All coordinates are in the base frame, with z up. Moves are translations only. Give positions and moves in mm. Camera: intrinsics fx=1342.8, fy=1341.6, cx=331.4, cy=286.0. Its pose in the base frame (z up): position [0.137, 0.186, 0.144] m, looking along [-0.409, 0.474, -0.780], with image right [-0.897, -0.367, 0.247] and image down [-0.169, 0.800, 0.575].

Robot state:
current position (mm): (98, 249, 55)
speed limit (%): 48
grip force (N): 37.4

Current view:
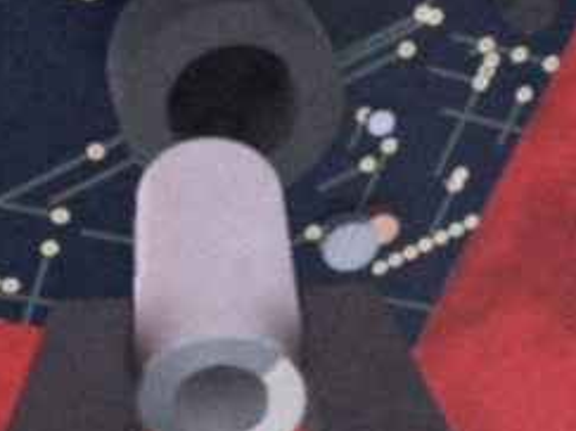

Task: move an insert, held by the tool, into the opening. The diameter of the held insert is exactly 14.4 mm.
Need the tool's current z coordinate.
55
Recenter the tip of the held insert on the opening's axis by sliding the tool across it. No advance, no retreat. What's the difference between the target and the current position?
(-4, -4, 0)
